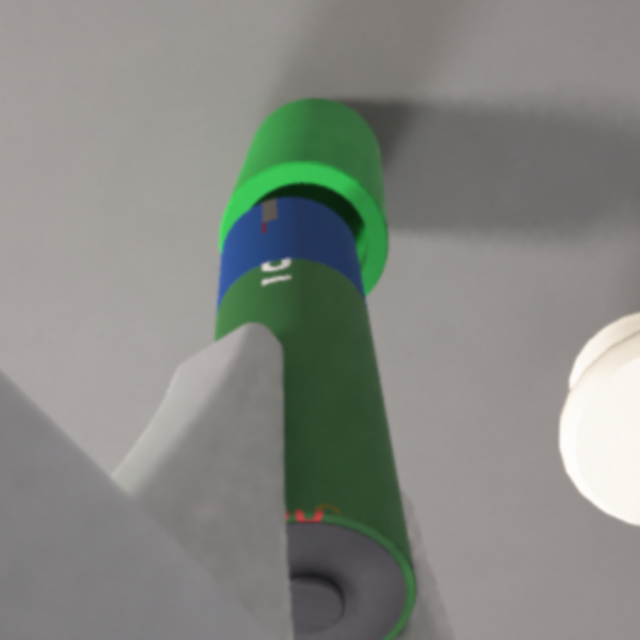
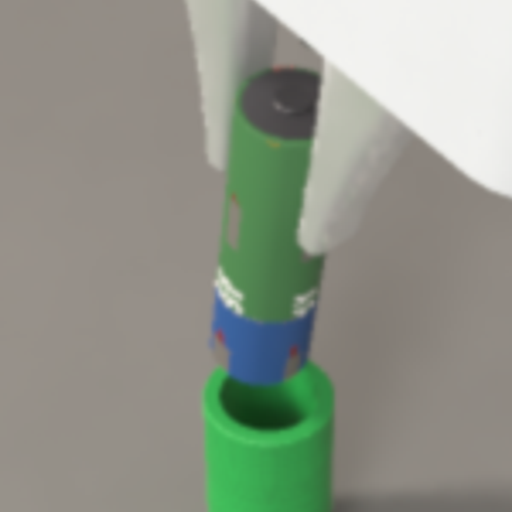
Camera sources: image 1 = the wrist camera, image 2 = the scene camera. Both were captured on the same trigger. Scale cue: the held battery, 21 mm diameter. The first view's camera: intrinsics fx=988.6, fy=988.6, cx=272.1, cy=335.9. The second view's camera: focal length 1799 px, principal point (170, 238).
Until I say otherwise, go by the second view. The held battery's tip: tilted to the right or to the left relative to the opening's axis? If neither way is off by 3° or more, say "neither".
Left
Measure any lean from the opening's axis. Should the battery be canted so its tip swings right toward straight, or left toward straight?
Right
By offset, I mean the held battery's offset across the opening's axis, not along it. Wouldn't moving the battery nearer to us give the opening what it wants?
Yes
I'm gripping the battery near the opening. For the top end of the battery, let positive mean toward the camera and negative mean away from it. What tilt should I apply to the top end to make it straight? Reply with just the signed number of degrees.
-6
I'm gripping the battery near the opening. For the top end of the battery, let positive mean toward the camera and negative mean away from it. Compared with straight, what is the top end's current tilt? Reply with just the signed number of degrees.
6
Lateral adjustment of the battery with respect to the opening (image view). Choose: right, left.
Right
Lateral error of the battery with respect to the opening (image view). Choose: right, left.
Left
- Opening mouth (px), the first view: (303, 245)
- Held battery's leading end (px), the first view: (289, 259)
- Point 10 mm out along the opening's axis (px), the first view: (300, 266)
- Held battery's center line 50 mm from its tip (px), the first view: (298, 464)
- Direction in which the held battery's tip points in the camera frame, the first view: [-0.01, -0.52, 0.85]
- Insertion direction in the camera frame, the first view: [0.07, -0.42, 0.90]
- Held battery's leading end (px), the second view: (260, 346)
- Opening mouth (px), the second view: (268, 394)
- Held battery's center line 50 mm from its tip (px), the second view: (282, 180)
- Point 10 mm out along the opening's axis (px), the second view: (268, 361)
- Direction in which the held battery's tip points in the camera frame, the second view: [-0.05, 0.68, 0.73]
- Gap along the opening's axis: 12.6 mm
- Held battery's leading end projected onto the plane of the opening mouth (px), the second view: (260, 388)
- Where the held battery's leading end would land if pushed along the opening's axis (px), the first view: (293, 232)
